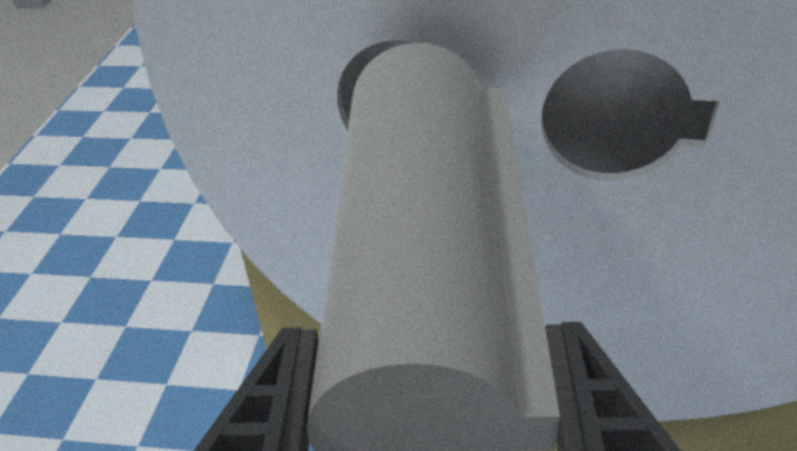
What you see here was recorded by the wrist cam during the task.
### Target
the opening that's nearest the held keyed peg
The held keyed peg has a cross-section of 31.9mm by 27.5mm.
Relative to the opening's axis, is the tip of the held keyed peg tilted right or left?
Left

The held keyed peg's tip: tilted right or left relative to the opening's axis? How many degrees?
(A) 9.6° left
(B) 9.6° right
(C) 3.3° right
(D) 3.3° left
A

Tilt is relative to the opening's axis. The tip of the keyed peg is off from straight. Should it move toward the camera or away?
toward

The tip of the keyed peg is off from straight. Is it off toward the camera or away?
away

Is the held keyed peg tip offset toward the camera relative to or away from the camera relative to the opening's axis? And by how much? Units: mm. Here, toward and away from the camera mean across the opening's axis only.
Toward, 7.5 mm

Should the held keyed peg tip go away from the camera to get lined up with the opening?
Yes

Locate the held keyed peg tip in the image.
x=417, y=106

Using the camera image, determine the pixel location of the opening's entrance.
x=404, y=107

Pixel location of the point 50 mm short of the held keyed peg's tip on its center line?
x=416, y=259

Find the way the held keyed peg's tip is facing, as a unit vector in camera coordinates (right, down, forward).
[0.02, -0.70, 0.71]

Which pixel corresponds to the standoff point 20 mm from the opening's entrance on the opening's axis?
x=384, y=155

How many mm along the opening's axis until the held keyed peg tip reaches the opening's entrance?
10.0 mm

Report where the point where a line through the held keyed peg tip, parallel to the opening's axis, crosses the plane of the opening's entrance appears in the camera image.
x=426, y=83

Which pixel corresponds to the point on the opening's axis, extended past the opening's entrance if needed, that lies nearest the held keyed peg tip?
x=394, y=130
